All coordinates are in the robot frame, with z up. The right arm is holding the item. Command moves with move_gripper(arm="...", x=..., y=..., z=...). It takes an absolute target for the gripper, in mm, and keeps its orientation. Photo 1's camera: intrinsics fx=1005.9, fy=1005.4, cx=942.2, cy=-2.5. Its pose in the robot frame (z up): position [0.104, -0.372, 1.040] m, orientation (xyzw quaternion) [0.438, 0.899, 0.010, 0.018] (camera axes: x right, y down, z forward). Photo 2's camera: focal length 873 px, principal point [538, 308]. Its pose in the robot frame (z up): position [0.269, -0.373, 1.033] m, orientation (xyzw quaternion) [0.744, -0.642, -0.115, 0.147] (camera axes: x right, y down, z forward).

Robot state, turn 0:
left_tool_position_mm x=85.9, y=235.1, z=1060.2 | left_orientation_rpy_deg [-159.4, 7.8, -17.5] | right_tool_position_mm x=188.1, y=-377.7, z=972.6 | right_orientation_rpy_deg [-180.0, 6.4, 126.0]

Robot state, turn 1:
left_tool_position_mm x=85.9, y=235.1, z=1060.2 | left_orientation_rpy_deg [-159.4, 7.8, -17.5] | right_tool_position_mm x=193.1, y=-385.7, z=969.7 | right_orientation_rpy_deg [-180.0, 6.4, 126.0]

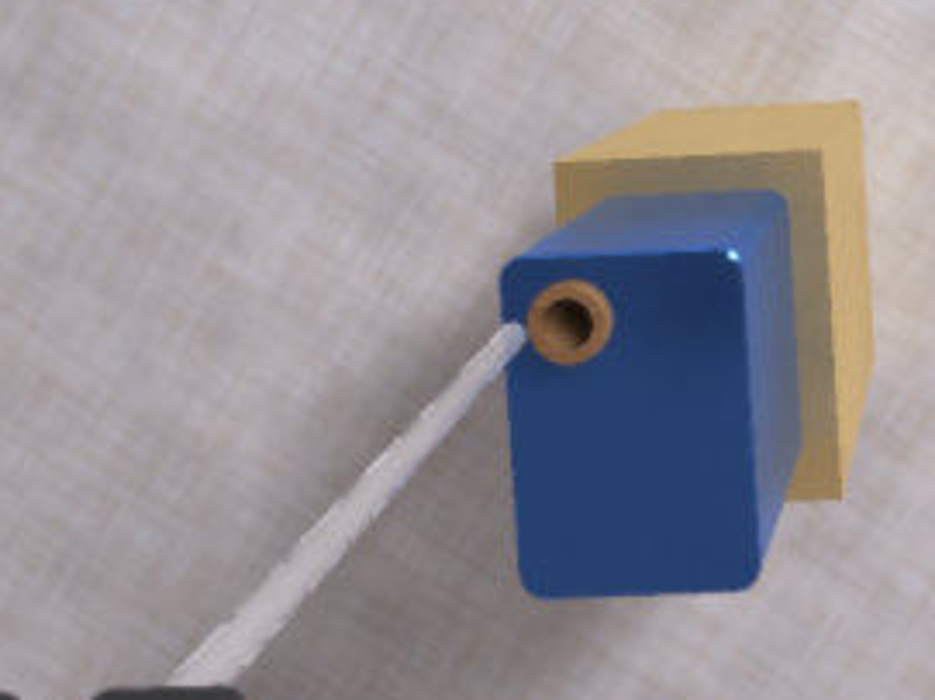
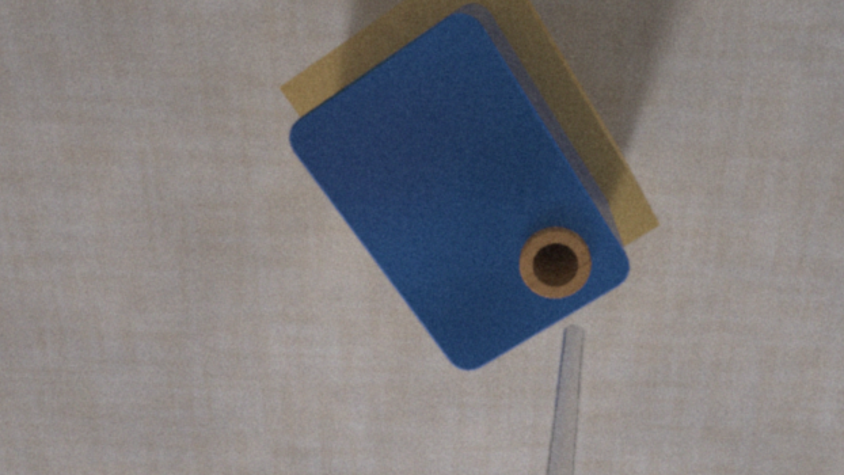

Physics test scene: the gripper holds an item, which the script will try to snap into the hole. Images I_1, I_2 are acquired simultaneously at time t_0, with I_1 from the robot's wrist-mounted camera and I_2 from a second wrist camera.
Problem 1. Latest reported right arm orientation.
[-180.0, 6.4, 126.0]

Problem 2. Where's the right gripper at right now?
x=193.1, y=-385.7, z=969.7

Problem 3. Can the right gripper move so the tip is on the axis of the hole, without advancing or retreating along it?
move_gripper(arm="right", x=199.0, y=-381.8, z=969.7)
